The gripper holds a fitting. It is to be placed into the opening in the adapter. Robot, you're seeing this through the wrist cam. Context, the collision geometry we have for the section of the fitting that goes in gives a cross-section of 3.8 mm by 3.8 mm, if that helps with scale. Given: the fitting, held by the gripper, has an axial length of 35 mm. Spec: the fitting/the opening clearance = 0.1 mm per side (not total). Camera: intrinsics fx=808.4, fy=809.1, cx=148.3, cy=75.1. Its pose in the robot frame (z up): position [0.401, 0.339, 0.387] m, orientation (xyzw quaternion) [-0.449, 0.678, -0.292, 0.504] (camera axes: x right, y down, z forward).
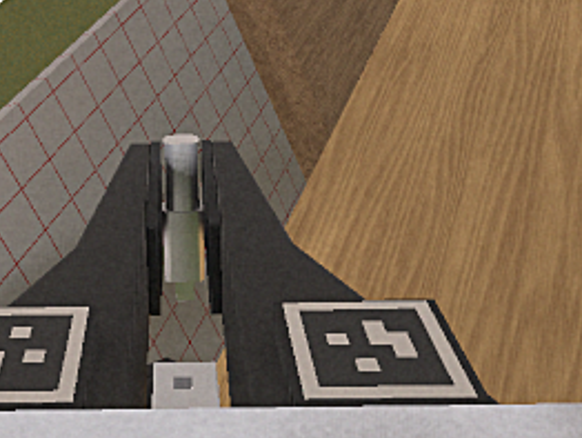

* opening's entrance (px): (183, 382)
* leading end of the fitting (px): (185, 295)
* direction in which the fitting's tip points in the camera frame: [0.04, 0.96, 0.29]
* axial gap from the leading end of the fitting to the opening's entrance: 0.0221 m
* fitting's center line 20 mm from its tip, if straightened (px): (182, 208)
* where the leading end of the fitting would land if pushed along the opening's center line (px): (187, 385)
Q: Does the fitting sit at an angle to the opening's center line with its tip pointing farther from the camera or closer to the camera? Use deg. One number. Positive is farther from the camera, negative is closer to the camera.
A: 0
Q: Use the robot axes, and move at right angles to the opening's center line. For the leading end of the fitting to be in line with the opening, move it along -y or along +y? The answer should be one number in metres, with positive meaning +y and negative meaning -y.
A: 0.0008
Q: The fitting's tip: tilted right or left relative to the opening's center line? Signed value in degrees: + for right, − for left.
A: 0
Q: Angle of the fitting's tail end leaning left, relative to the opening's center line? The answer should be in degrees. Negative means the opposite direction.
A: 0
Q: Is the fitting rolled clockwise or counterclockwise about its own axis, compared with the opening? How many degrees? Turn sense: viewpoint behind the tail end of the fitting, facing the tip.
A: Can't tell exactly from this view: probably between 16 deg clockwise and 29 deg counterclockwise. I'd look again from closer, or from another side.
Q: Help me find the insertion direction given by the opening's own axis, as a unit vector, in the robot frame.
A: [-0.03, 0.39, -0.92]
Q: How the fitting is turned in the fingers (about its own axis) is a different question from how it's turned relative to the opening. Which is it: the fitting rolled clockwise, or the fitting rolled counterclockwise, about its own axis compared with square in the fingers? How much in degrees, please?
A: Hard to tell from this view: somewhere between 32 deg clockwise and 14 deg counterclockwise. A closer look or another angle would help.
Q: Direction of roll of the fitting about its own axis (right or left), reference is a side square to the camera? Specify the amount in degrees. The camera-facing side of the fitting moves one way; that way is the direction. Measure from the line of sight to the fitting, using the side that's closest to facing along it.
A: Unclear from this view: probably between 38 deg left and 8 deg right. I'd look again from closer, or from another side.
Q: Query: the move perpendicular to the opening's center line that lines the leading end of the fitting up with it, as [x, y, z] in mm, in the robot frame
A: [0.9, 0.8, 0.3]
